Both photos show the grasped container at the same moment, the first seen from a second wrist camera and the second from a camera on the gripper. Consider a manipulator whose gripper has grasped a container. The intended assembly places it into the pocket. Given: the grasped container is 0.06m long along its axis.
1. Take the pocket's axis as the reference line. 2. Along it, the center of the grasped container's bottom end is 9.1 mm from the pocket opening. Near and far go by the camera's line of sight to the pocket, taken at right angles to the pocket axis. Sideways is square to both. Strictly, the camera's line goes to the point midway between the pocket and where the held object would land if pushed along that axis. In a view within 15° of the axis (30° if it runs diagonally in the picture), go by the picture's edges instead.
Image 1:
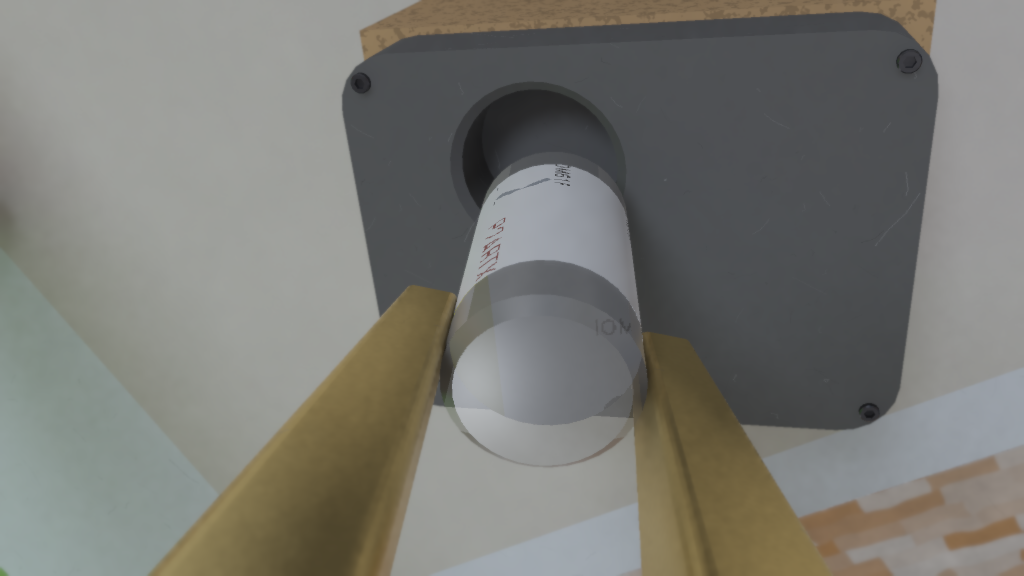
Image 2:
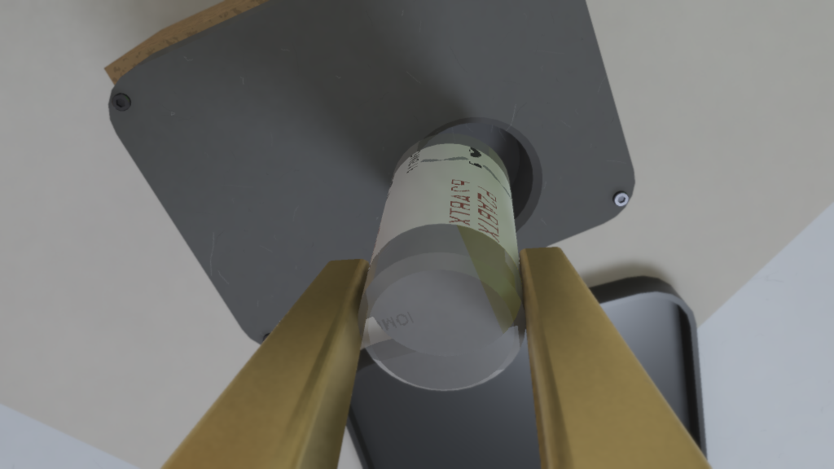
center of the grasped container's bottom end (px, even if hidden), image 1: (553, 217)
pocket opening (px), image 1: (536, 171)
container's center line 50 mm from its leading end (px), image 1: (544, 354)
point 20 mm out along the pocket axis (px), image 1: (513, 207)
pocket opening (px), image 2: (472, 186)
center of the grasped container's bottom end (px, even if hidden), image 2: (450, 185)
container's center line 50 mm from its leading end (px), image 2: (442, 299)
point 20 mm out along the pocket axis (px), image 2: (486, 218)
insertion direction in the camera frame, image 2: [-0.09, -0.43, 0.90]
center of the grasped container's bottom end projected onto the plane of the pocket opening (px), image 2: (445, 172)
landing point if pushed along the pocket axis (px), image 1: (562, 200)
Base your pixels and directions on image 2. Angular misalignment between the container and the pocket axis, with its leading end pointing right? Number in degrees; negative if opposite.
9.2
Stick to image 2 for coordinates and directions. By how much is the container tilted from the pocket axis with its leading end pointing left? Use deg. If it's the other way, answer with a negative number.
-9.2
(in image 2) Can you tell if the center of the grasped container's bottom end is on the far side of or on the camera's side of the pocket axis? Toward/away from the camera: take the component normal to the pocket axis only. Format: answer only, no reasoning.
camera's side
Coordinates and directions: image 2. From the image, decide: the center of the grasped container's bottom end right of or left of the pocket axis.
left
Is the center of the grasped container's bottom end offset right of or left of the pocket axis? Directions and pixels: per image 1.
right
